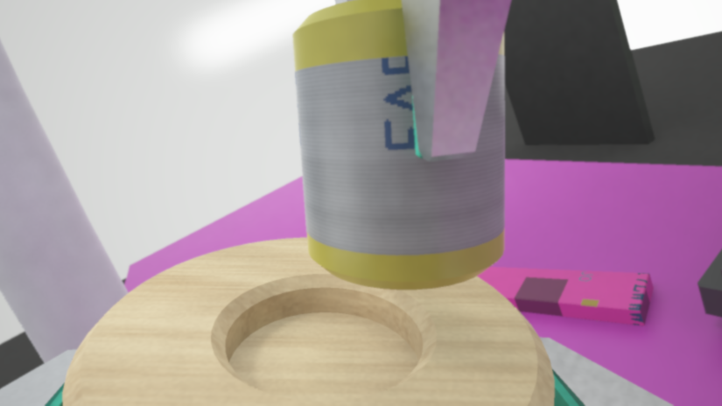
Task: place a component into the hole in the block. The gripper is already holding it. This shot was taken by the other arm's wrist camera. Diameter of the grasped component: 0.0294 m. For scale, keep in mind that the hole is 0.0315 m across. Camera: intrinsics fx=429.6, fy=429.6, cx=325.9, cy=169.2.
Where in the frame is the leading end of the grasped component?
(402, 254)
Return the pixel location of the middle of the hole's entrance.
(324, 321)
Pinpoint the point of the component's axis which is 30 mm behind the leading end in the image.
(395, 58)
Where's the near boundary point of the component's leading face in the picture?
(410, 289)
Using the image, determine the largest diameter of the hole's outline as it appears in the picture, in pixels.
198 px
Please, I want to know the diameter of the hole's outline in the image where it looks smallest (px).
111 px
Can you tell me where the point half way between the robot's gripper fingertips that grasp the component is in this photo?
(400, 138)
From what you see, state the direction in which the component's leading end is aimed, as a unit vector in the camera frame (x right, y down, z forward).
[0.06, 0.99, 0.15]
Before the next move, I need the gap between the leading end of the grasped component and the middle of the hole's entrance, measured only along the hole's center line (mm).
11.5 mm
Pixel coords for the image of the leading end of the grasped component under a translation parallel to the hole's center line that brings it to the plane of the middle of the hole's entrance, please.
(400, 321)
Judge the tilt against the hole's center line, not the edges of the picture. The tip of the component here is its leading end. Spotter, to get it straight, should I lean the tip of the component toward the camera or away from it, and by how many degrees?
Away from the camera, 2°
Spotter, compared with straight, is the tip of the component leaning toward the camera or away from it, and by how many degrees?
Toward the camera, 2°
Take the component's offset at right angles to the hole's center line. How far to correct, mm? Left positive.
12.3 mm
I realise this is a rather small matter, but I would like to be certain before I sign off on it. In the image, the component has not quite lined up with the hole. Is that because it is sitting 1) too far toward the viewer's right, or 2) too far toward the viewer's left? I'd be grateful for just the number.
1
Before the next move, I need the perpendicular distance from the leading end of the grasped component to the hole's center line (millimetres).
12.4 mm
